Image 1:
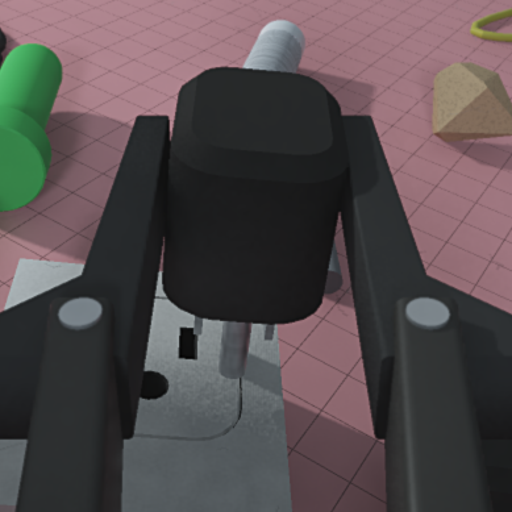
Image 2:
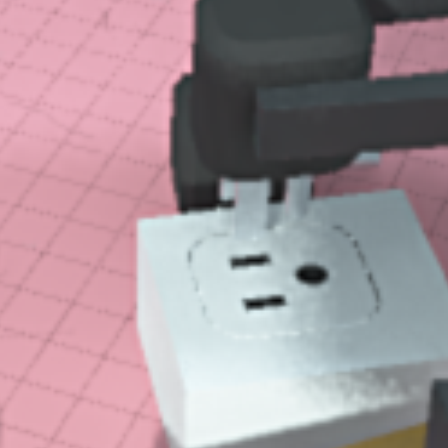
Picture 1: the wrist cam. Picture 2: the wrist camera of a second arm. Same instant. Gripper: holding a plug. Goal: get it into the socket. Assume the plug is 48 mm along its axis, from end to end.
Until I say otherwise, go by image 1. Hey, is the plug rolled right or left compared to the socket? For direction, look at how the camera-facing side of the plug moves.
left

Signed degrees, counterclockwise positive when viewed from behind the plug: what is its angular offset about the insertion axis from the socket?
-2.0

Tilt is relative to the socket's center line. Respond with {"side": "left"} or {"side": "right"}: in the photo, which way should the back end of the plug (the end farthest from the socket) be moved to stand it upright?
{"side": "right"}

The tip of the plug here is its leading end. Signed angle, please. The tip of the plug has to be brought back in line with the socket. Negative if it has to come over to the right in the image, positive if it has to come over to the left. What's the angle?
2.4°

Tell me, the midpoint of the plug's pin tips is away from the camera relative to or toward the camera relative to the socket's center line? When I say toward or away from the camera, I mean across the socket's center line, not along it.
away

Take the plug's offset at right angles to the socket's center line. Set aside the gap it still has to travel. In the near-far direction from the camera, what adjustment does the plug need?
Move it nearer the camera.

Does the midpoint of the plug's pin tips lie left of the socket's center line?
no

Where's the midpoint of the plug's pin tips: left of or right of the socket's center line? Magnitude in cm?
right, 1.38 cm

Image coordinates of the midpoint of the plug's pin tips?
(232, 346)

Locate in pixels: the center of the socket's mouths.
(151, 360)

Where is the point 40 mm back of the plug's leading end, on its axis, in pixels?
(256, 154)

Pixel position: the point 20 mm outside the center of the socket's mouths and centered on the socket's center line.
(162, 273)

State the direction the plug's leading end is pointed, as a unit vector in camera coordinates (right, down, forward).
[-0.10, 0.85, 0.52]

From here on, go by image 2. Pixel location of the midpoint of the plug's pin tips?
(267, 215)

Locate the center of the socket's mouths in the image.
(282, 278)

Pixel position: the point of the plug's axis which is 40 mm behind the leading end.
(281, 44)

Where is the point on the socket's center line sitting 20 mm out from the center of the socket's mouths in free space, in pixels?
(289, 195)

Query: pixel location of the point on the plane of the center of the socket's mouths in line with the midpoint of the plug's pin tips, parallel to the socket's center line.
(266, 234)

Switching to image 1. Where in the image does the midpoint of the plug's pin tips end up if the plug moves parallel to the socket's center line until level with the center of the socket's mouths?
(228, 366)
